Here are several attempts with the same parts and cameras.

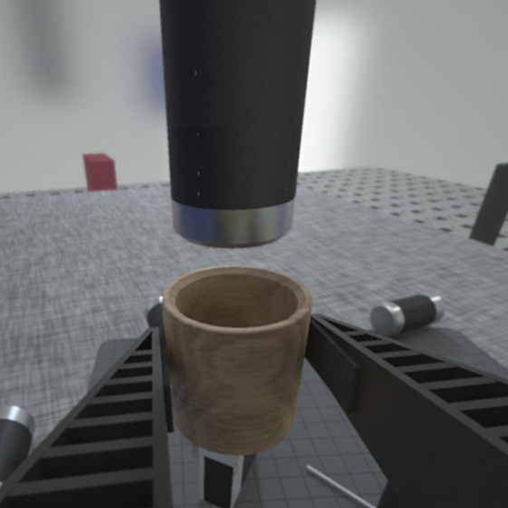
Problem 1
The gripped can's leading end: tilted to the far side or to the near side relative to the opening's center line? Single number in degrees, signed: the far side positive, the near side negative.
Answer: 0
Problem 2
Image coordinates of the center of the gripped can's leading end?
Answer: [231, 231]
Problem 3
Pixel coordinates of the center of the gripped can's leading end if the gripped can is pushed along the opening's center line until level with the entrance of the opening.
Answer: [230, 290]
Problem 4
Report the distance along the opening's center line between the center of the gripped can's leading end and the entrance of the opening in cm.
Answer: 1.92 cm

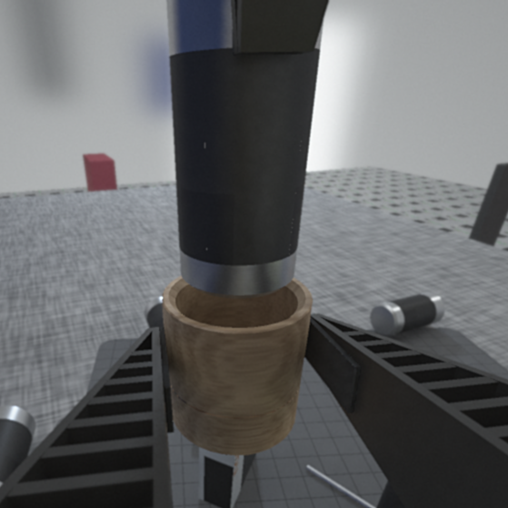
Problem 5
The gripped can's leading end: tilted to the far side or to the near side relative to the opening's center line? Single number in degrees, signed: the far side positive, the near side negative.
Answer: 0
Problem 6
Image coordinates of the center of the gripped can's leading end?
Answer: [236, 276]
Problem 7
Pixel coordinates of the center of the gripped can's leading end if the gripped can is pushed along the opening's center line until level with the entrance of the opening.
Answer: [236, 292]
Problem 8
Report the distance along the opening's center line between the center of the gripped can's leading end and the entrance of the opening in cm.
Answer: 0.57 cm

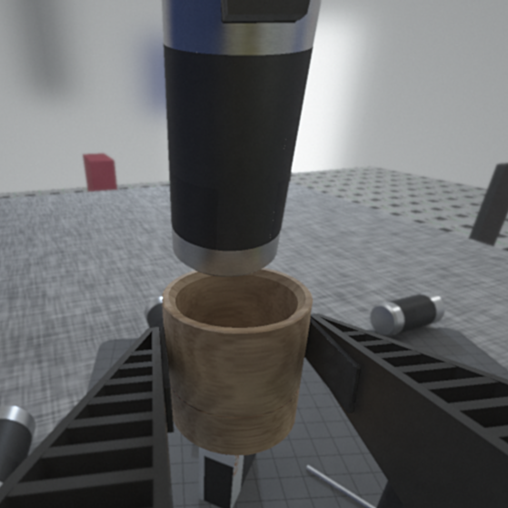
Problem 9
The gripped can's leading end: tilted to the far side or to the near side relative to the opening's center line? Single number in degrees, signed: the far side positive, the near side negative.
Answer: 12
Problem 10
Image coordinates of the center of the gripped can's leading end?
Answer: [224, 250]
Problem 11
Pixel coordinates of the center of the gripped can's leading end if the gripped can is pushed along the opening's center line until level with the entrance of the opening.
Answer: [223, 276]
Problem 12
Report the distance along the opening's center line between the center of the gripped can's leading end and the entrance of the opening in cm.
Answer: 0.94 cm

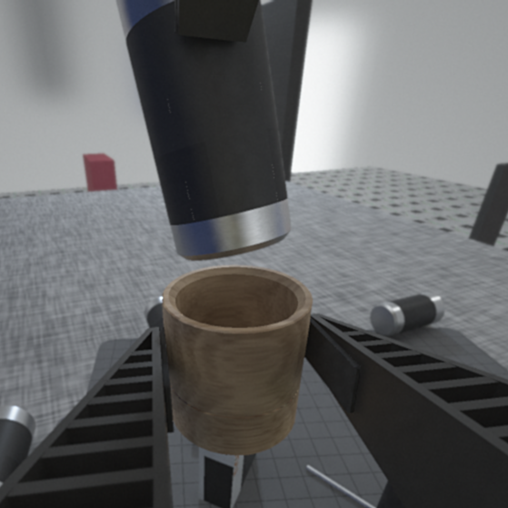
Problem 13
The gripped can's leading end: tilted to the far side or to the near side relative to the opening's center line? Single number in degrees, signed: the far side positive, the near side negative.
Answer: -10
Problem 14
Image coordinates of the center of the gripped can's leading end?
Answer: [234, 246]
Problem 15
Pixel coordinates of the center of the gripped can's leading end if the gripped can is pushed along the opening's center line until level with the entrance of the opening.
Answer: [233, 290]
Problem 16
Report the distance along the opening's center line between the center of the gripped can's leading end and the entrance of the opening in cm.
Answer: 1.45 cm

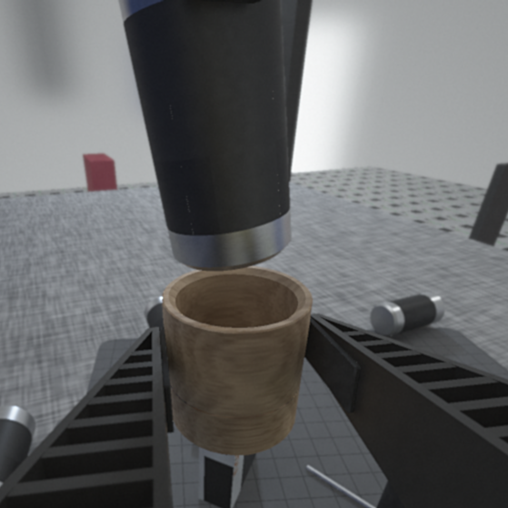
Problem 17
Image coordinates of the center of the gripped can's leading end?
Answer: [231, 249]
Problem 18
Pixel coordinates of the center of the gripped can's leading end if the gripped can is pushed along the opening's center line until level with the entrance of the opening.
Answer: [230, 294]
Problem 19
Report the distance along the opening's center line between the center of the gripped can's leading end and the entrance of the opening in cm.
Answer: 1.46 cm
